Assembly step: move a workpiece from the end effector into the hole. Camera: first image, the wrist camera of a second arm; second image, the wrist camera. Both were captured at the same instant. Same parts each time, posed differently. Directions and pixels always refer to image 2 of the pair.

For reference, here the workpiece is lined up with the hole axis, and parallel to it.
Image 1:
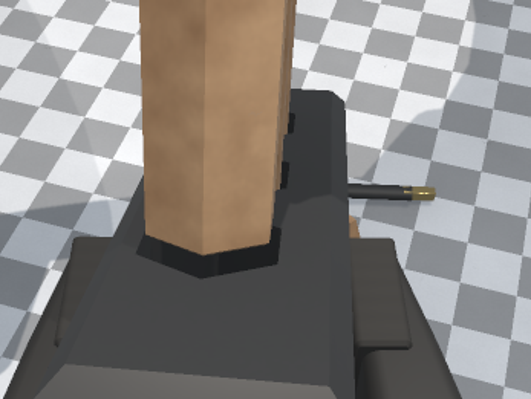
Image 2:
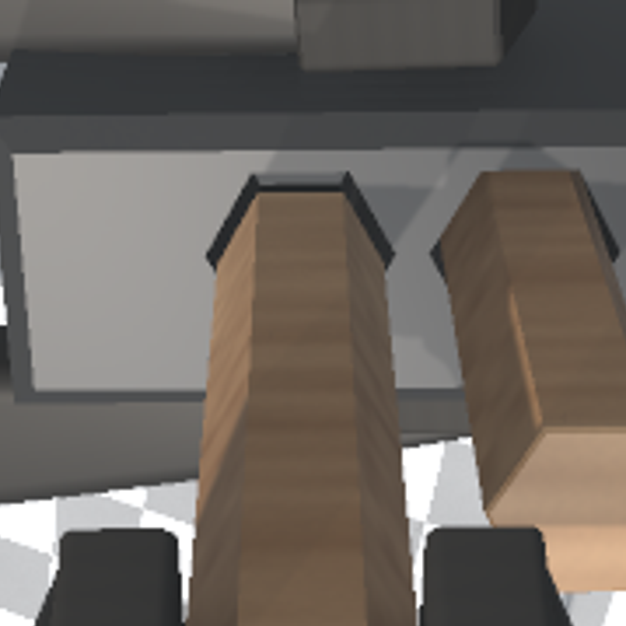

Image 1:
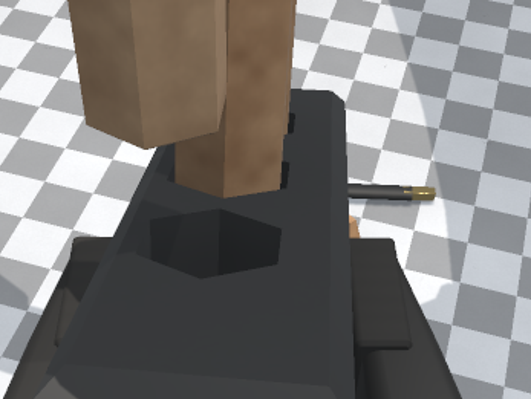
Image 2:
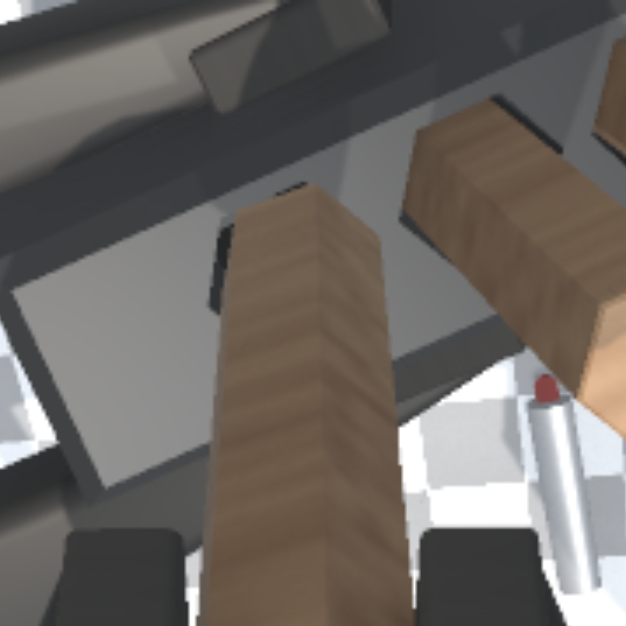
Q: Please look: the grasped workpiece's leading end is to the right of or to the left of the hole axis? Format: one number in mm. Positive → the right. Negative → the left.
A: -2
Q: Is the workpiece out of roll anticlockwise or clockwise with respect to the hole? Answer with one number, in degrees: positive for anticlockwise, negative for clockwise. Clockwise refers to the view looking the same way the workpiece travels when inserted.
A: -1
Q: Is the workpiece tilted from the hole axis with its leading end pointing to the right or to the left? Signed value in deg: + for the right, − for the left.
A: 12
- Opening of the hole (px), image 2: (289, 271)
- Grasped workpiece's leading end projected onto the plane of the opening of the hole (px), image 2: (269, 218)
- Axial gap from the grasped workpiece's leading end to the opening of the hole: 13 mm

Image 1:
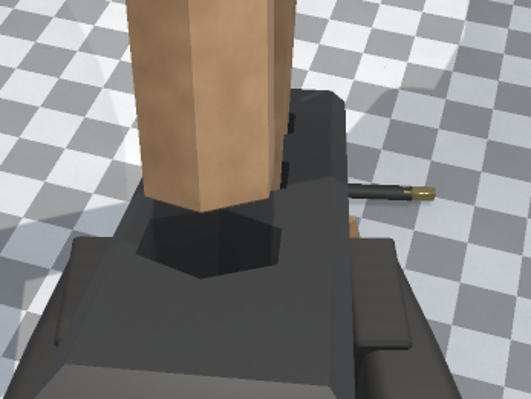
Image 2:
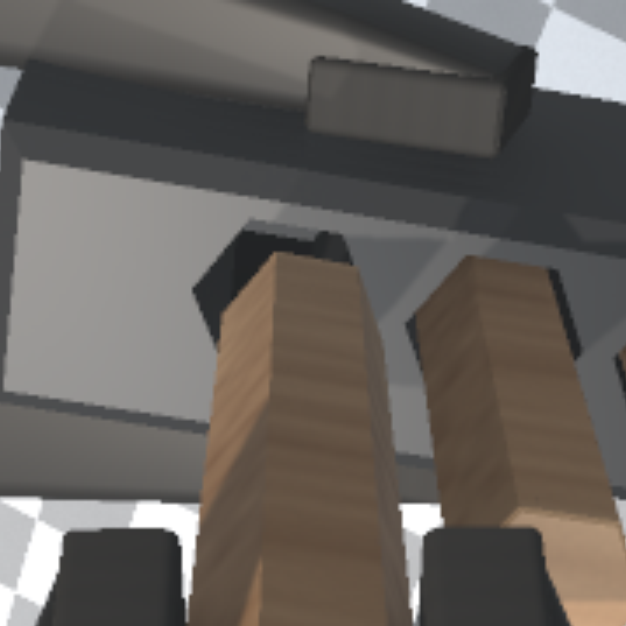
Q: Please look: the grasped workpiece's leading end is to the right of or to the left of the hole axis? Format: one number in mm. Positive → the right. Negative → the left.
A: 2
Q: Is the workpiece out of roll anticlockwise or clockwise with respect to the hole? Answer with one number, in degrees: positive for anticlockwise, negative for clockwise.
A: -1
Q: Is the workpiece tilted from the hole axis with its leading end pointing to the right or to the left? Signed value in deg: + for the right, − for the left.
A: 0
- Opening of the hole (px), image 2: (282, 304)
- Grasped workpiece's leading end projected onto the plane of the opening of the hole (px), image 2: (303, 304)
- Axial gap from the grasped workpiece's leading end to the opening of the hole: 5 mm

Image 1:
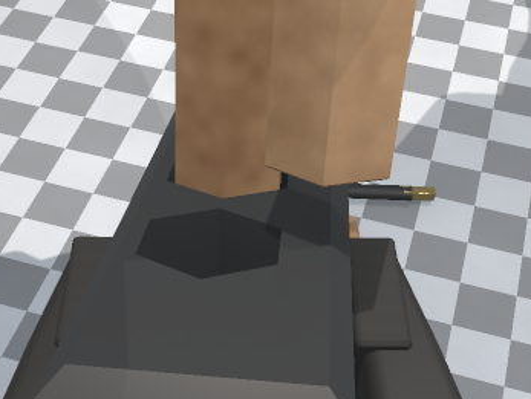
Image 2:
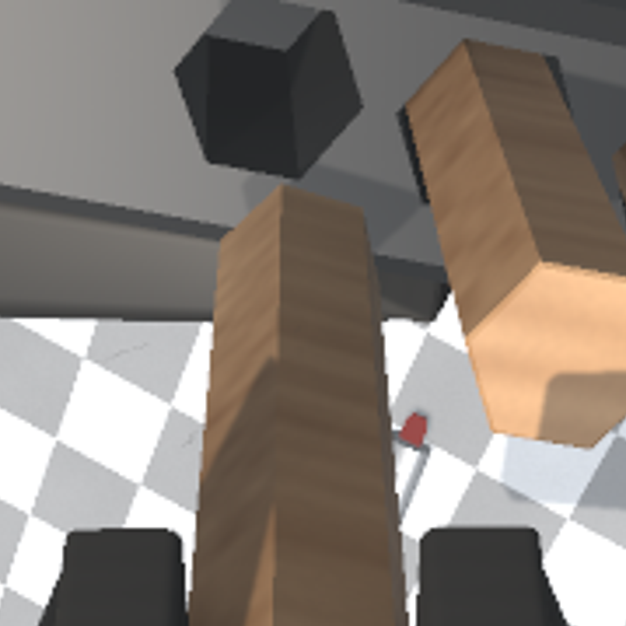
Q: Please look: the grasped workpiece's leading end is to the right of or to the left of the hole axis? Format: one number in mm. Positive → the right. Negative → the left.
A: 1
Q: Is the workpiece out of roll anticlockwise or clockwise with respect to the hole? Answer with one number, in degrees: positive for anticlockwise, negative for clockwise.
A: -5
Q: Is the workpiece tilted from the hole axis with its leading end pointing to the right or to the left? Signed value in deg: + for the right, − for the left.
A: 2
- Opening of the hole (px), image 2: (269, 89)
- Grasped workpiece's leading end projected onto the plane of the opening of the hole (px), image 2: (297, 230)
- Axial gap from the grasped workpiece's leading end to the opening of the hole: 8 mm

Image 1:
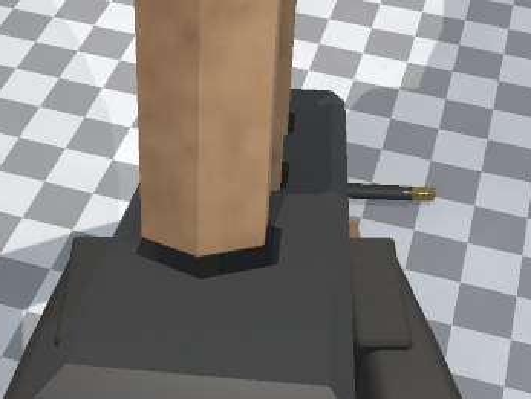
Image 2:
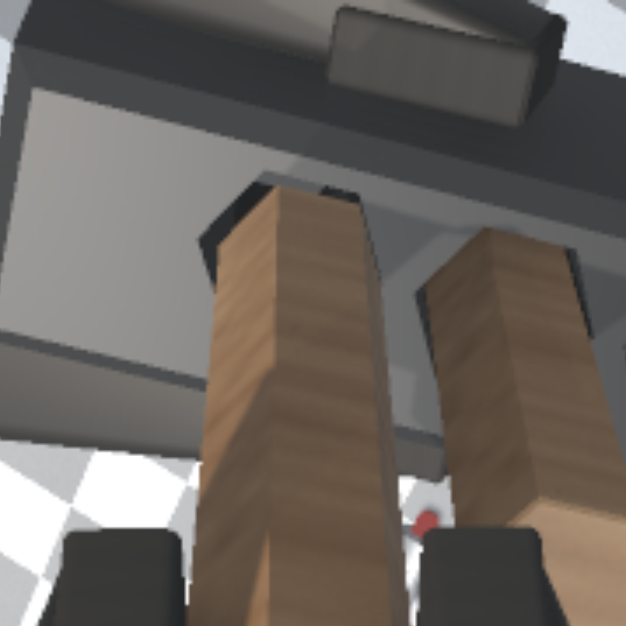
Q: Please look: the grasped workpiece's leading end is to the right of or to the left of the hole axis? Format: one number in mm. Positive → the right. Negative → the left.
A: 1
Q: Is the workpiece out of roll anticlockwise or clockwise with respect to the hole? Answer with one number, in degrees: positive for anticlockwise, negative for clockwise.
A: 0
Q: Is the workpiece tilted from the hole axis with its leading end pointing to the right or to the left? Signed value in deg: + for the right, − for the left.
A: 0
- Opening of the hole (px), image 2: (290, 261)
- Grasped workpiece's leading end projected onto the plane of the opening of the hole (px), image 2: (300, 258)
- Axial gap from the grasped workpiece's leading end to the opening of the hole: 1 mm
